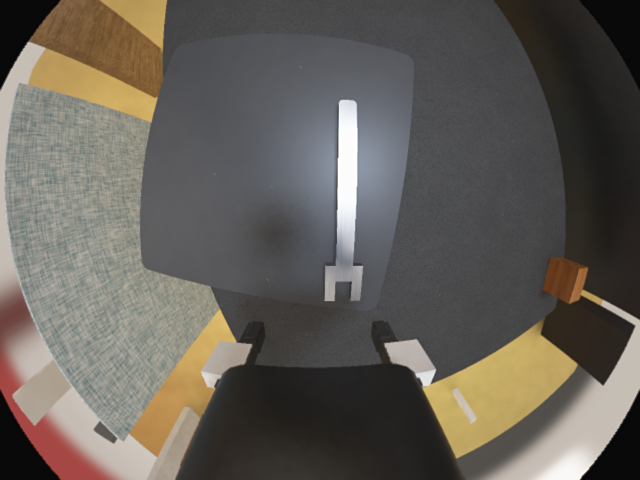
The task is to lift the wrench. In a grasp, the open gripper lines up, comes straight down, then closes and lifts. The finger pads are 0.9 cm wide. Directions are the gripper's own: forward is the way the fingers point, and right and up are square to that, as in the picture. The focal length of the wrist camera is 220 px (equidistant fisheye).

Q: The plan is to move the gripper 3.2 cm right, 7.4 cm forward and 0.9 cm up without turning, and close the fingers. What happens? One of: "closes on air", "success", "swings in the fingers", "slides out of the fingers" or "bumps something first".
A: success

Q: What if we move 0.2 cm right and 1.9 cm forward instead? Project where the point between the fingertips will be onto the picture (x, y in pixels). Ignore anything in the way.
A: (321, 315)

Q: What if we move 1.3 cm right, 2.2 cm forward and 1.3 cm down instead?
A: (335, 327)

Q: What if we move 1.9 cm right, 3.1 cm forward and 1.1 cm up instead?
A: (343, 294)

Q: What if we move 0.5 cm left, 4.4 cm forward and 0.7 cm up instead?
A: (311, 292)

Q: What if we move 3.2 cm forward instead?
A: (317, 306)

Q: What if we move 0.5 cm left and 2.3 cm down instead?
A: (311, 356)

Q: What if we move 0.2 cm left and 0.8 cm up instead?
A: (314, 320)

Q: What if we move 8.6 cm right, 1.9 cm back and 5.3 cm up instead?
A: (471, 256)
